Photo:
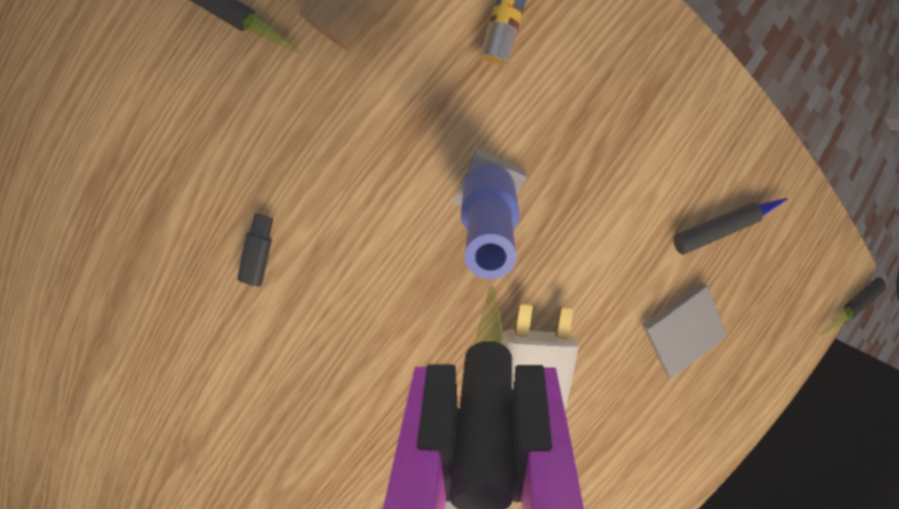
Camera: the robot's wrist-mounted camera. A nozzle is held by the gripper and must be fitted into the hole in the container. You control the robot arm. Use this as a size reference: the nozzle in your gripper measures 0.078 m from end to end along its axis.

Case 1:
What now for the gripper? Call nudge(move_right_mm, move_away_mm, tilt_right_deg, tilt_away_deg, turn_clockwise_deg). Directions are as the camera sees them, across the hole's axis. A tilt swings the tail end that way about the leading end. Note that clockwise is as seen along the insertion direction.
nudge(-0.3, 0.4, 2, 0, 0)

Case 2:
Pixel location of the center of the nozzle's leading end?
x=492, y=288

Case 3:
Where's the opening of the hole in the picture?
x=490, y=257

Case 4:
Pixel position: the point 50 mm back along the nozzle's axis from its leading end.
x=486, y=402

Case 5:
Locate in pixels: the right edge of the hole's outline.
x=506, y=256

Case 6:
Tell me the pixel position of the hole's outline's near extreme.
x=490, y=242

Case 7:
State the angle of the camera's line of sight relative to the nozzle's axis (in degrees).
33 deg

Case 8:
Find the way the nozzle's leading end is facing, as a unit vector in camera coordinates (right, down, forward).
[0.07, -0.51, 0.86]

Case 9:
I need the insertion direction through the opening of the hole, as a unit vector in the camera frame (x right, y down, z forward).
[0.04, -0.51, 0.86]

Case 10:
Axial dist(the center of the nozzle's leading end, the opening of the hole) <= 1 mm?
no

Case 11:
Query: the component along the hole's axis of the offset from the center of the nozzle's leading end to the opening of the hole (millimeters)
21 mm

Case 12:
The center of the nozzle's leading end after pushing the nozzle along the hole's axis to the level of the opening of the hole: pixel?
x=491, y=256

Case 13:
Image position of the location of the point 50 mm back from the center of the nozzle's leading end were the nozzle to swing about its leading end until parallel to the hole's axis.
x=493, y=403
